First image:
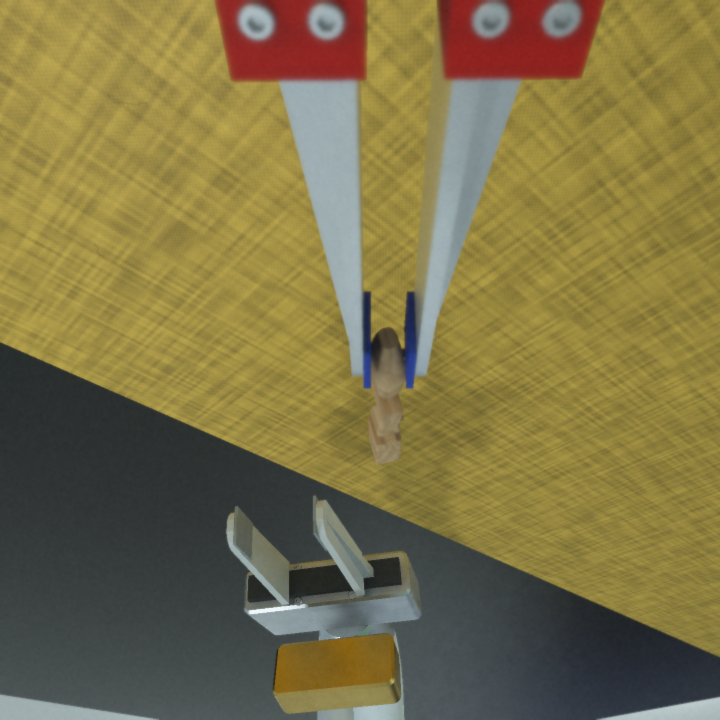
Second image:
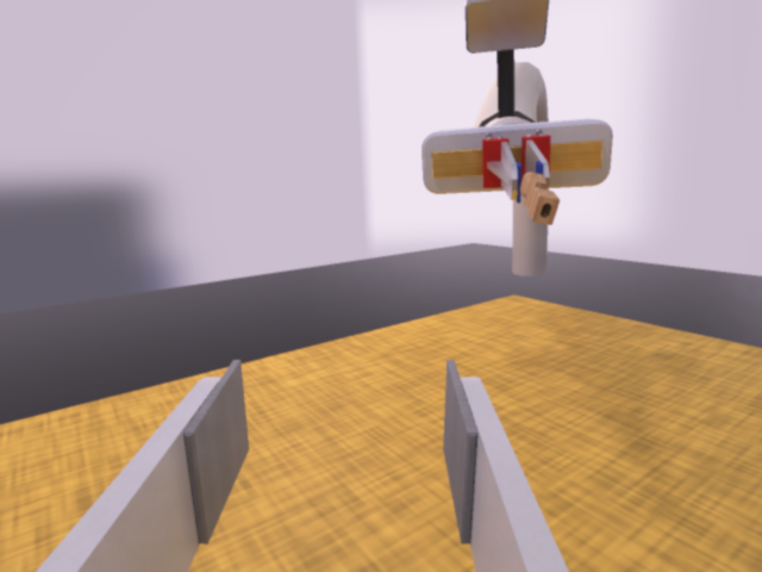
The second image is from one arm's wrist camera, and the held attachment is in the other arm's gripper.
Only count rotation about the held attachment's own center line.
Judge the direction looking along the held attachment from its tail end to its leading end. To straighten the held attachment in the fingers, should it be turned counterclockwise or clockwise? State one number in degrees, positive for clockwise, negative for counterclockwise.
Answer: 14.7

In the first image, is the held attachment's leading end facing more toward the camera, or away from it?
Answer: Away
